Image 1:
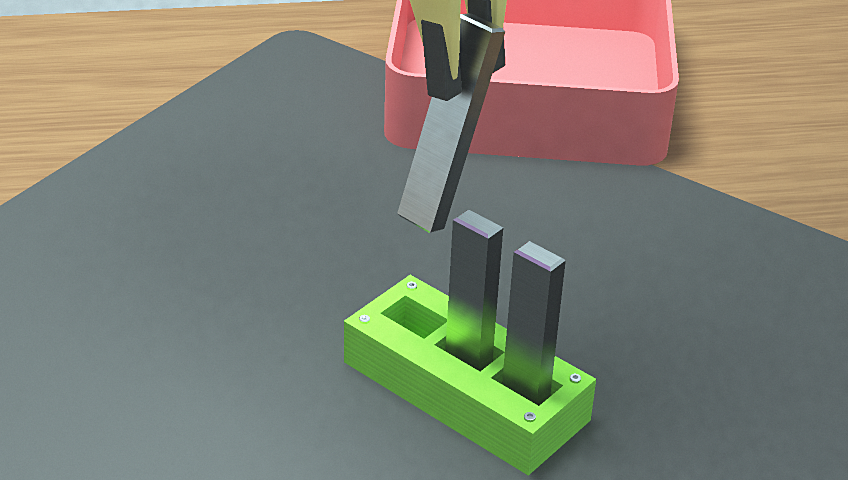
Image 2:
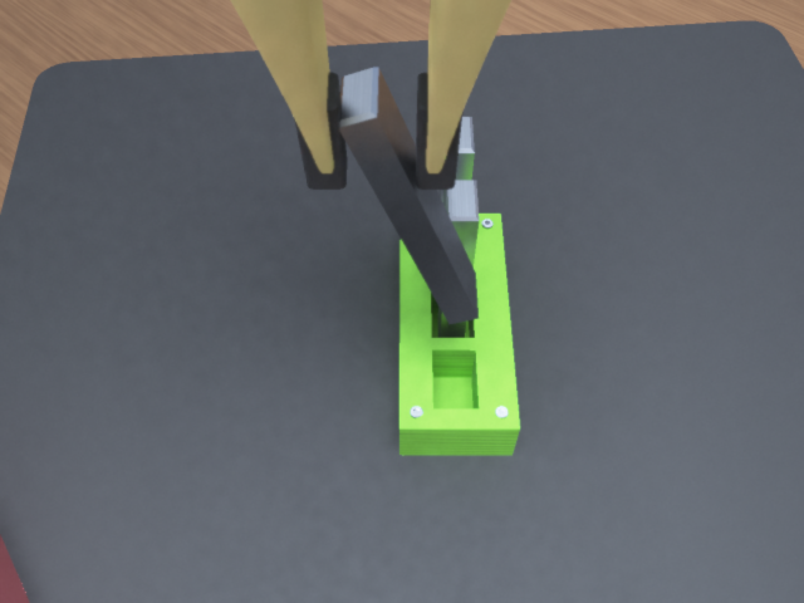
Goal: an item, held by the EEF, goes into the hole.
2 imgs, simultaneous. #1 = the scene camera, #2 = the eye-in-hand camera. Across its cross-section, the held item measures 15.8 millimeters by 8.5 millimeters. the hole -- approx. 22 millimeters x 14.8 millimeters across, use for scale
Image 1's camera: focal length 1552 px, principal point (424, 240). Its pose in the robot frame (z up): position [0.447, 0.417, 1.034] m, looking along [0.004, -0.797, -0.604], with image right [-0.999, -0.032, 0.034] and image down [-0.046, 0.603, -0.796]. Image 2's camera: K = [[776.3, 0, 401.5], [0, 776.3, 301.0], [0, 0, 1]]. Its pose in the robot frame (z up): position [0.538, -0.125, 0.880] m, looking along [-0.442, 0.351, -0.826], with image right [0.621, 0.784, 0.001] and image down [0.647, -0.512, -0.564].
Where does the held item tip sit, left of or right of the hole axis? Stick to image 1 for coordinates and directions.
Right
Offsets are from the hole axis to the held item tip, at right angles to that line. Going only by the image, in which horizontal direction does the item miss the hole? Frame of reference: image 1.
Rightward
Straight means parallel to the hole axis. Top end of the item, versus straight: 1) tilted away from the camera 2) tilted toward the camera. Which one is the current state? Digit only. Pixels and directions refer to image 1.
1
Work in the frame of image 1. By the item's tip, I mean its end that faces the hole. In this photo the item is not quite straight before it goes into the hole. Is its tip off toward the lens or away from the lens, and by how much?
Toward the lens, 15°
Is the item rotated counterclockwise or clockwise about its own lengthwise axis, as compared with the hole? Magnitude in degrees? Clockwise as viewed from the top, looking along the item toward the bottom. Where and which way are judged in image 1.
0°
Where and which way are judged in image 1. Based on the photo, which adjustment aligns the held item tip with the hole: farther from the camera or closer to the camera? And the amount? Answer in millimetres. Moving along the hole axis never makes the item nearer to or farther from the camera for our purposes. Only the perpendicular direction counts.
0.5 mm farther
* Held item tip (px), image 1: (420, 223)
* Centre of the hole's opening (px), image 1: (414, 316)
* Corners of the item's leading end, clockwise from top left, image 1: (400, 216), (411, 214), (439, 230), (429, 232)
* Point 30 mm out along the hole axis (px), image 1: (417, 254)
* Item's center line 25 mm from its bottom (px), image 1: (439, 160)
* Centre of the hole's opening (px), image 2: (454, 378)
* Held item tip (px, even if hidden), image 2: (463, 300)
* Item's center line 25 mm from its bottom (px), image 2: (436, 247)
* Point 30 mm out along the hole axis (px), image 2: (460, 330)
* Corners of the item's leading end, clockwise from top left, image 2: (451, 283), (473, 278), (476, 318), (453, 322)
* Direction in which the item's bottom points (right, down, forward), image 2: [0.34, 0.55, 0.76]
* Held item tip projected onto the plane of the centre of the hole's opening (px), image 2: (454, 376)
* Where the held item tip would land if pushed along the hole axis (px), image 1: (416, 317)
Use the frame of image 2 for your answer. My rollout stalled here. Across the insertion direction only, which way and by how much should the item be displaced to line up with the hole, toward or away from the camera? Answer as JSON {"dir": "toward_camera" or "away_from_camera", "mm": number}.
{"dir": "toward_camera", "mm": 0.8}
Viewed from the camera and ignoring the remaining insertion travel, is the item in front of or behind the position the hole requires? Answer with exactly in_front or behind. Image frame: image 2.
behind
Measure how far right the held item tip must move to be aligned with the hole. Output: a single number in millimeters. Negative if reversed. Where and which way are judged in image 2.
0.1
